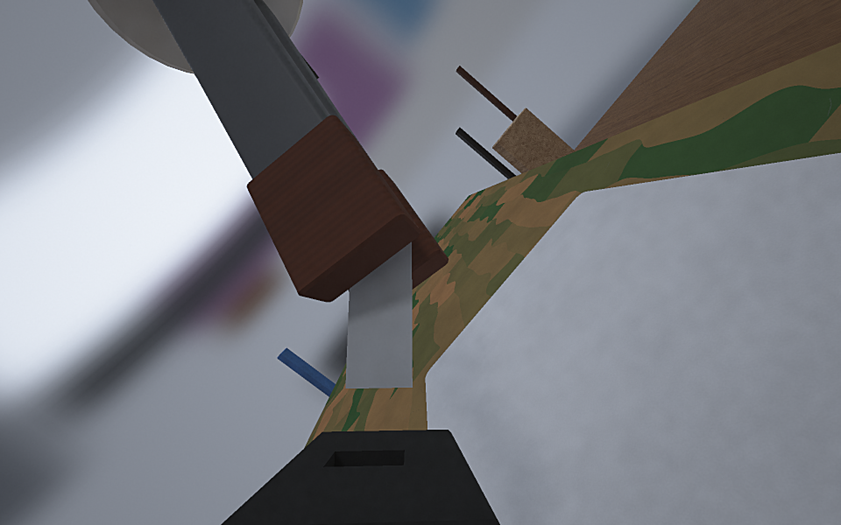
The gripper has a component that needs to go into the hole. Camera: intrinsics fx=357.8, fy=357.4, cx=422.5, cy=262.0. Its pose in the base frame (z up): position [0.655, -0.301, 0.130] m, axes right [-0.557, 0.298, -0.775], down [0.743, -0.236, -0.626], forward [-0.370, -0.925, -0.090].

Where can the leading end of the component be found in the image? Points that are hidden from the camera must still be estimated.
(380, 385)

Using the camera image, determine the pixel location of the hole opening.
(367, 457)

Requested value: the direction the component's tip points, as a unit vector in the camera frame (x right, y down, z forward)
[0.01, 0.97, -0.24]

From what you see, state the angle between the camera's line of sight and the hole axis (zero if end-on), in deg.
76

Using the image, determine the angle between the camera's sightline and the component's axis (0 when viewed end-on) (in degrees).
85

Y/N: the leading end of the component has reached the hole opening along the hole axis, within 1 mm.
No

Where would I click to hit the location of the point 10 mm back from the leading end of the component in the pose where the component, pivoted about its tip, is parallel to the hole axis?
(381, 324)

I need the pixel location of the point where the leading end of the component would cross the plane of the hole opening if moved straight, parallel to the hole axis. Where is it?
(378, 457)

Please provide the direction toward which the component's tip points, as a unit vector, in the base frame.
[0.80, 0.00, -0.59]

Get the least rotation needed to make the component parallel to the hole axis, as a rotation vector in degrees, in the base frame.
[0, 0, 0]

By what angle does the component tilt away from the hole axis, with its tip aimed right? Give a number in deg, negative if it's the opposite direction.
0

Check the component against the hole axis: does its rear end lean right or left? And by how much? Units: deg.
0°

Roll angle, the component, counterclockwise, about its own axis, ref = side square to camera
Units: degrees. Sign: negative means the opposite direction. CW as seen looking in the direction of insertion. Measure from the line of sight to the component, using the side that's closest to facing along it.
-3

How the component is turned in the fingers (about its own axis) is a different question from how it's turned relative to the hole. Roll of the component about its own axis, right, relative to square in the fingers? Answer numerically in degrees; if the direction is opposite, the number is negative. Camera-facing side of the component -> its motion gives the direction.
+22

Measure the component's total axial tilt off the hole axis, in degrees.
0

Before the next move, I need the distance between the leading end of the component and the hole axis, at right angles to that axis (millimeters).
2
